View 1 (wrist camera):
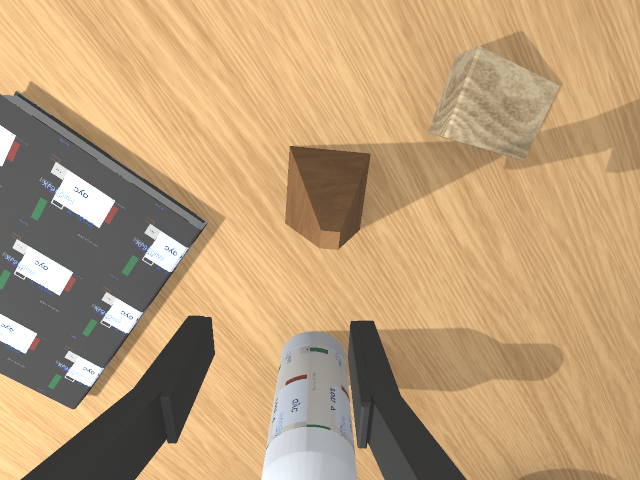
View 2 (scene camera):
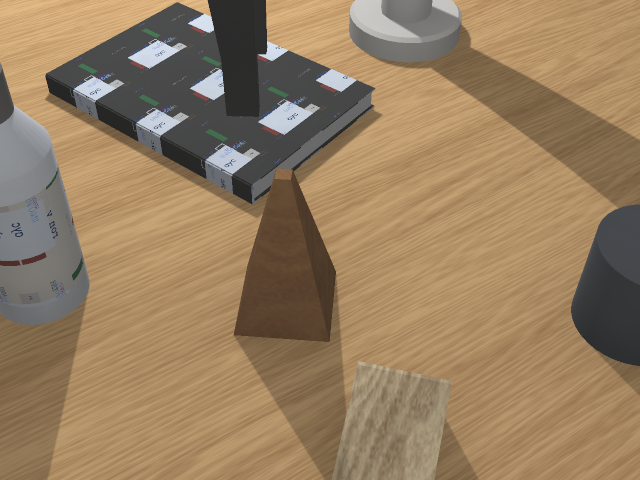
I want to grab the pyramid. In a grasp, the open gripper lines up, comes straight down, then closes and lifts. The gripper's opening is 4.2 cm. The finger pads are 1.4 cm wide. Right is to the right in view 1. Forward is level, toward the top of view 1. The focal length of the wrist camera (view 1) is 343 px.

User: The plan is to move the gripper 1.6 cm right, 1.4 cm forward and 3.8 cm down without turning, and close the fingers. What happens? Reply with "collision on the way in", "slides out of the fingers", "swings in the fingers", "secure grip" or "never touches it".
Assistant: never touches it

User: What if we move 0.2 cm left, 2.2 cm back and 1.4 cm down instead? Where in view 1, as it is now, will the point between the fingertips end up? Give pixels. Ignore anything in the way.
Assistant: (281, 362)

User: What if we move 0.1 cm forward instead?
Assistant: (281, 335)

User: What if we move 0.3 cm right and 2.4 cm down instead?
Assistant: (296, 297)

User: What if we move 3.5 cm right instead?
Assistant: (393, 337)

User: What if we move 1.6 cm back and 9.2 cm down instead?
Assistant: (299, 260)

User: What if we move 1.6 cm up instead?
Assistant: (275, 375)

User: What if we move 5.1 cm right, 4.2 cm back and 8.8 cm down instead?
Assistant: (386, 303)

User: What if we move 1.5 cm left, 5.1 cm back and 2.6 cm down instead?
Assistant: (258, 397)
